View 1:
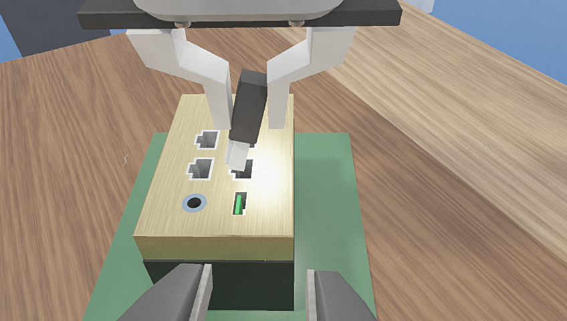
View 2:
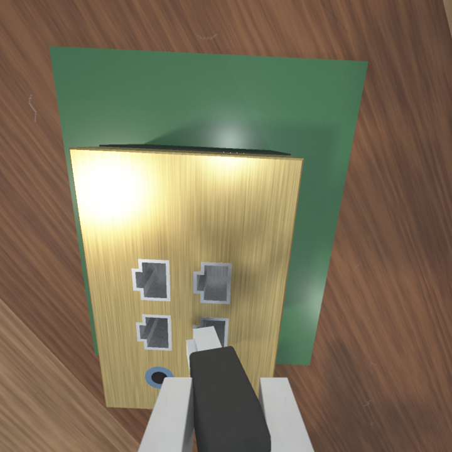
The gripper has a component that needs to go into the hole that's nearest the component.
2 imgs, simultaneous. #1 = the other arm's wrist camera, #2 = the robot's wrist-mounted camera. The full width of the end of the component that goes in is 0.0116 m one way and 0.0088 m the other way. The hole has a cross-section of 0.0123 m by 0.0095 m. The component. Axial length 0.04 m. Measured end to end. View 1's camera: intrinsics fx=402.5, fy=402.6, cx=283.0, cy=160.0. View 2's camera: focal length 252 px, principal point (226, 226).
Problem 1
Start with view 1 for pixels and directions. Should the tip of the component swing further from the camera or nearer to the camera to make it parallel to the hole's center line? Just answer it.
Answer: further

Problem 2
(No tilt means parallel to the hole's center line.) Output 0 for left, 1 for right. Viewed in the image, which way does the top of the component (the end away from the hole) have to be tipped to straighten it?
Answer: 0

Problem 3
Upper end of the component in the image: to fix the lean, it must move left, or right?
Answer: left

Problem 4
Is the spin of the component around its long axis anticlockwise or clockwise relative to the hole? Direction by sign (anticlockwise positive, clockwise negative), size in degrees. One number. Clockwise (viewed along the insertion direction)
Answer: 2.6
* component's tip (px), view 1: (236, 163)
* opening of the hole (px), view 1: (244, 168)
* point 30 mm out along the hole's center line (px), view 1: (238, 115)
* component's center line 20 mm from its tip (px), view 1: (245, 123)
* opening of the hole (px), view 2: (213, 335)
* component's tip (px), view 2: (203, 344)
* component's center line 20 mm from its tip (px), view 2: (216, 389)
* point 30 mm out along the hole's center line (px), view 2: (205, 434)
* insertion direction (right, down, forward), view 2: [0.01, -0.31, 0.95]
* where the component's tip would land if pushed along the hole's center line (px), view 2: (204, 335)
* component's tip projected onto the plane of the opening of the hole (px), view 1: (237, 169)

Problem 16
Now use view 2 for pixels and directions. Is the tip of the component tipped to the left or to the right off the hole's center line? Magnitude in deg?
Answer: 13.3° left
